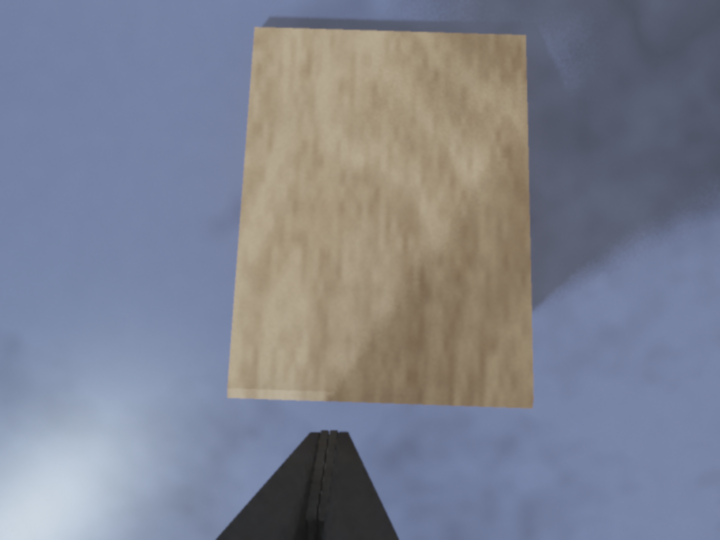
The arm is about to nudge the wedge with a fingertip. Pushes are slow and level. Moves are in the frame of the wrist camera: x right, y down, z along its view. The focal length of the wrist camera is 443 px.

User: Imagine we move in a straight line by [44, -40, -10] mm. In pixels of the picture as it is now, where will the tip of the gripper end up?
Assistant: [533, 272]

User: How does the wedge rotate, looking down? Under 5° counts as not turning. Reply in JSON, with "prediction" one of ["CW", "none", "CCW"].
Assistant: {"prediction": "CCW"}
